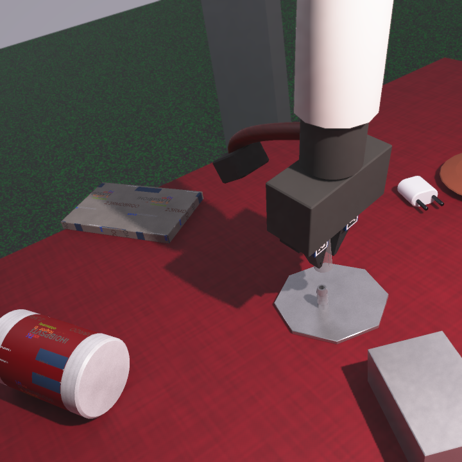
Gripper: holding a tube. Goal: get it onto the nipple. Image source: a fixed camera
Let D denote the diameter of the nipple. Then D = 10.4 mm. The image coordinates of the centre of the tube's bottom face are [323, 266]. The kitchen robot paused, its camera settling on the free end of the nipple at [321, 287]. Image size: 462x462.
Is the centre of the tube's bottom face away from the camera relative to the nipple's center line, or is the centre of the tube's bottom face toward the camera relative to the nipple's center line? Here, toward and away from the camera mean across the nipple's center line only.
away

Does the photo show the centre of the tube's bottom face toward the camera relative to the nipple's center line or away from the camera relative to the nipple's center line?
away

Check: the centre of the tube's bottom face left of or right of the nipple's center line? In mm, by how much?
3 mm right

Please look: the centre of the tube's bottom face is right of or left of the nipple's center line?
right

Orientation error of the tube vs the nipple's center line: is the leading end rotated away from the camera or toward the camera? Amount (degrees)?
2° away

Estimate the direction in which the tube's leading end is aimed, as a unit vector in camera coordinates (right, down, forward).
[0.18, 0.78, 0.61]

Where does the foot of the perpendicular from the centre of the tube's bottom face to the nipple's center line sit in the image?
[320, 272]

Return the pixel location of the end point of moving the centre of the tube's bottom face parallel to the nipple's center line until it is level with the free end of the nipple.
[324, 281]
